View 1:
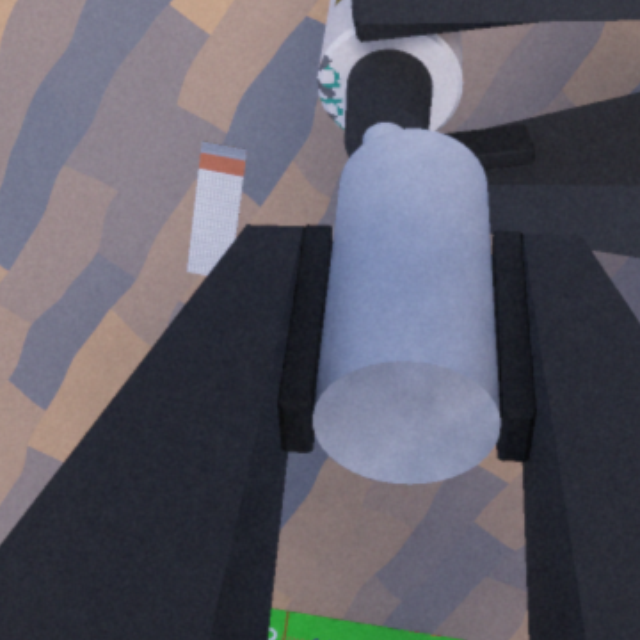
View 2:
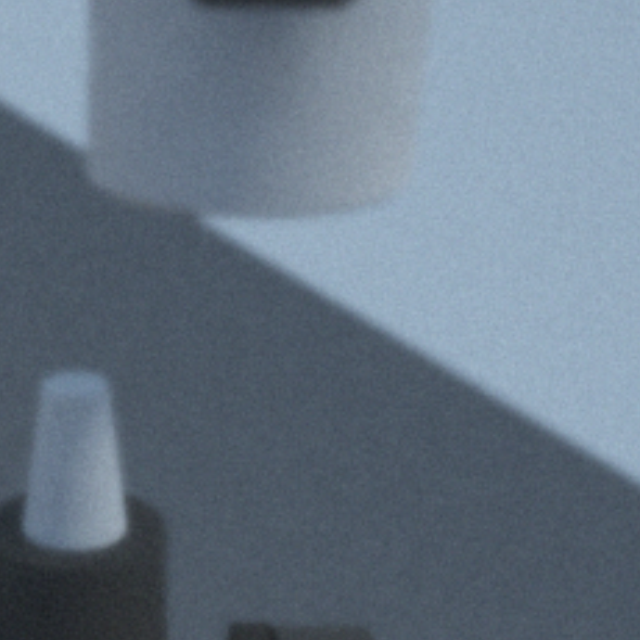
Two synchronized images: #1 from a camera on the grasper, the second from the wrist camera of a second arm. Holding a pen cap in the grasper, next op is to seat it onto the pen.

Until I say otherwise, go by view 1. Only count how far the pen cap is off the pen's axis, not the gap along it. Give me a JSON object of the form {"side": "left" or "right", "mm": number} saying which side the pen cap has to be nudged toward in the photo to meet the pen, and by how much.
{"side": "left", "mm": 3.1}
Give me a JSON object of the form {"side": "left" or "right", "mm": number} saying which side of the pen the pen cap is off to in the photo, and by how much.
{"side": "right", "mm": 3.1}
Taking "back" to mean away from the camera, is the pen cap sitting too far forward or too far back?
too far forward
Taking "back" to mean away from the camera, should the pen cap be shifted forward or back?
back
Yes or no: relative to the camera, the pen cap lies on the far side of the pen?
No
